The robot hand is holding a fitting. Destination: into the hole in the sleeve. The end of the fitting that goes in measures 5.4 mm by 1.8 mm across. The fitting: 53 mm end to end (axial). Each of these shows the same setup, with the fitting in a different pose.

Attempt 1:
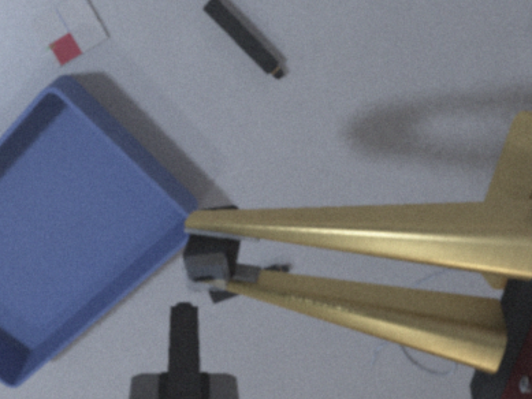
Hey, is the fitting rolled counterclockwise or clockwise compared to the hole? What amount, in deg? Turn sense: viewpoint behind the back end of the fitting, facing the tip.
12.9° clockwise
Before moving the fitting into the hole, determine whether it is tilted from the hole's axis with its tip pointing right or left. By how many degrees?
9.5° left
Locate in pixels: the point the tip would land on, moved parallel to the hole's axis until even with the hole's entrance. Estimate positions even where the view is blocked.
(186, 297)
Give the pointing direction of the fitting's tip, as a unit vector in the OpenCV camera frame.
[-0.01, -0.51, 0.86]

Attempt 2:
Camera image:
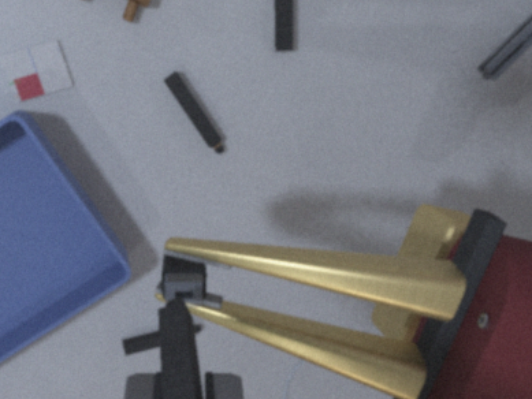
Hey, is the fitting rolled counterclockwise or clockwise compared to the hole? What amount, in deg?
22.0° counterclockwise
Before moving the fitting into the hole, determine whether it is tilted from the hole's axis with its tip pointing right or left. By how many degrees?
4.3° left
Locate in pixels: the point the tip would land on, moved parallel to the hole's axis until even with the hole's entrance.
(175, 284)
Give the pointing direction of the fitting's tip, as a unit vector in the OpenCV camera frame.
[-0.08, -0.55, 0.83]

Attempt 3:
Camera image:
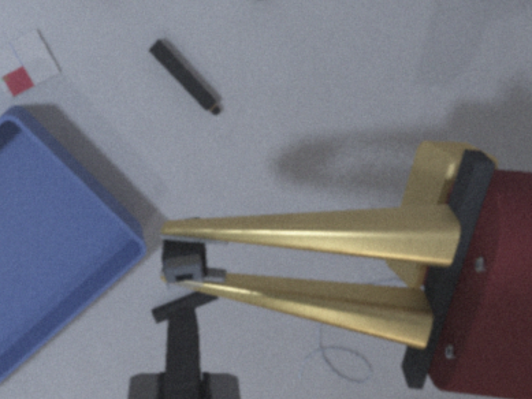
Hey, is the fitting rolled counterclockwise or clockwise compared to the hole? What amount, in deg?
0.0°
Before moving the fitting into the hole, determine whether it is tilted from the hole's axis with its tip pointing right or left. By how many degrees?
0.5° left
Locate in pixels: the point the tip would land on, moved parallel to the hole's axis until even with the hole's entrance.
(184, 277)
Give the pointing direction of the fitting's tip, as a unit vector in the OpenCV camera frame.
[-0.01, -0.46, 0.89]

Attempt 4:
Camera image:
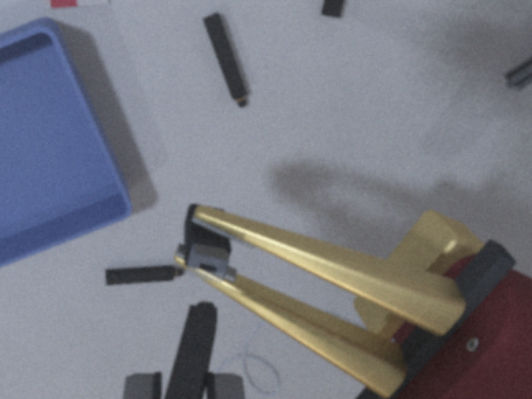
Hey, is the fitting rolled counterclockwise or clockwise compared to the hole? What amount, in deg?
12.2° counterclockwise
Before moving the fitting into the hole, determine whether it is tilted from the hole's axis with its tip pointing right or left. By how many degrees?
9.6° right
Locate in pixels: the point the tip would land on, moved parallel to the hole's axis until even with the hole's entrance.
(204, 268)
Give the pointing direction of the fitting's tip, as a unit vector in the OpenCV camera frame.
[0.16, -0.52, 0.84]
